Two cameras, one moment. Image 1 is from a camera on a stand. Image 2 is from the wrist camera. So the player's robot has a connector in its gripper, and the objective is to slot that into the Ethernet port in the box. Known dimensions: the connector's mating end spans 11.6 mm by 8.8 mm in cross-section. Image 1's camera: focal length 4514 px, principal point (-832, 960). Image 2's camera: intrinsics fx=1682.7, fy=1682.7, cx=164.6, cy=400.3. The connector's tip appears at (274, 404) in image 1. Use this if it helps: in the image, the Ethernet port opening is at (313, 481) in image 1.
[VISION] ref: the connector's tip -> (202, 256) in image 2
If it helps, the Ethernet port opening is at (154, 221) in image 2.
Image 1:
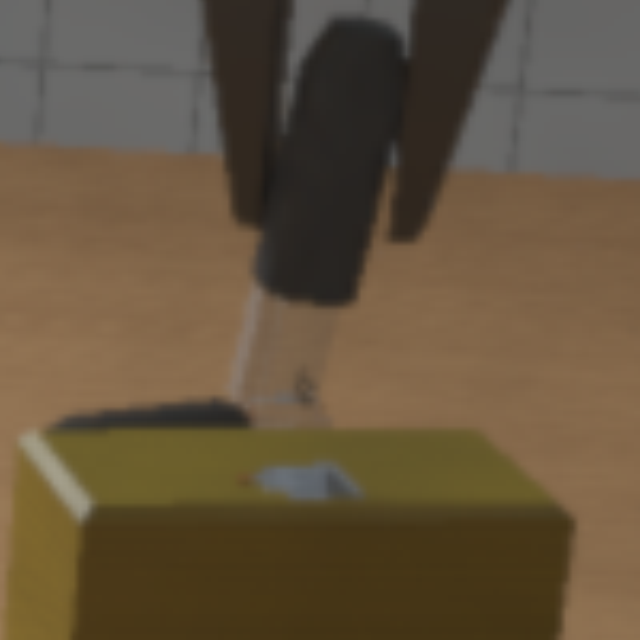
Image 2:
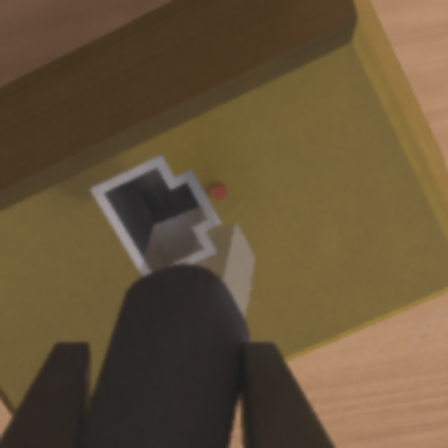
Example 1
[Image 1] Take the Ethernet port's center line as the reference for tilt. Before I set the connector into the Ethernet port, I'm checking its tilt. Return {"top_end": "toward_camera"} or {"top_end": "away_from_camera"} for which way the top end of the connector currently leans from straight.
{"top_end": "toward_camera"}
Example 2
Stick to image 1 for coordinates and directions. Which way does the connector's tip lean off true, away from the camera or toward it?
Away
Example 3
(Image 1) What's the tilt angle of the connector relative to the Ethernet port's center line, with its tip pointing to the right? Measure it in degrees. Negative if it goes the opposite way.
-7
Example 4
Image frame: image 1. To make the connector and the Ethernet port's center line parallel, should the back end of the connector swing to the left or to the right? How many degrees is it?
7 deg left
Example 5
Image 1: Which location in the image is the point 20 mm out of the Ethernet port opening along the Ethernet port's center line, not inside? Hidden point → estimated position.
(329, 325)
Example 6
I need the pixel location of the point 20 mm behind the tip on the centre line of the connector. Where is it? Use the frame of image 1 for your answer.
(311, 250)
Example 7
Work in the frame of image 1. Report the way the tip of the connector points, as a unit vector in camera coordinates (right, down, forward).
[-0.12, 0.89, 0.44]
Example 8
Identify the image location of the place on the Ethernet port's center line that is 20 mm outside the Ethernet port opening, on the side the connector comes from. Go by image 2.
(153, 305)
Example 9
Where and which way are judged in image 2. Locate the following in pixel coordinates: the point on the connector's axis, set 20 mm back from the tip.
(180, 344)
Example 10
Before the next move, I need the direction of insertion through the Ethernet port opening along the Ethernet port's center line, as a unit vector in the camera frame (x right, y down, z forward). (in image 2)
[0.00, -0.55, 0.84]
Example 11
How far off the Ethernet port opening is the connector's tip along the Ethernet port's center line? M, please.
0.0095 m
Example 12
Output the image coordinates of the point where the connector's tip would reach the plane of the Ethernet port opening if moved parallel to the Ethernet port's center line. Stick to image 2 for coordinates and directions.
(201, 218)
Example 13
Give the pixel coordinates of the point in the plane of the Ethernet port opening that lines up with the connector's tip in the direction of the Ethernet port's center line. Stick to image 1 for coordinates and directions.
(267, 477)
